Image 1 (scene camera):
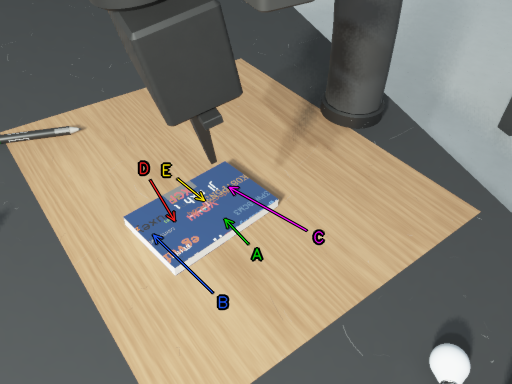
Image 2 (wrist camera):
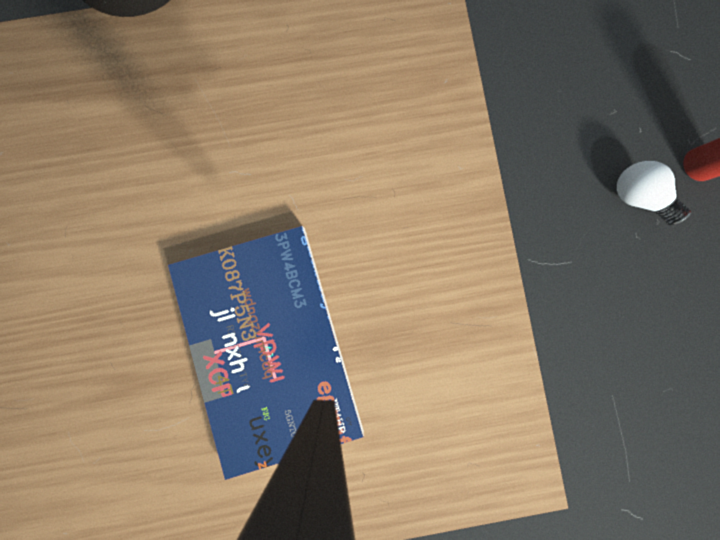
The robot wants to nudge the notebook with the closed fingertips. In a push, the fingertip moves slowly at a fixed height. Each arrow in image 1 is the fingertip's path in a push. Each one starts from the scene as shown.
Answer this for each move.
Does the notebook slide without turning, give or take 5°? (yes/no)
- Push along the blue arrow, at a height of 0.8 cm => no
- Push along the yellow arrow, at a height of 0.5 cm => no
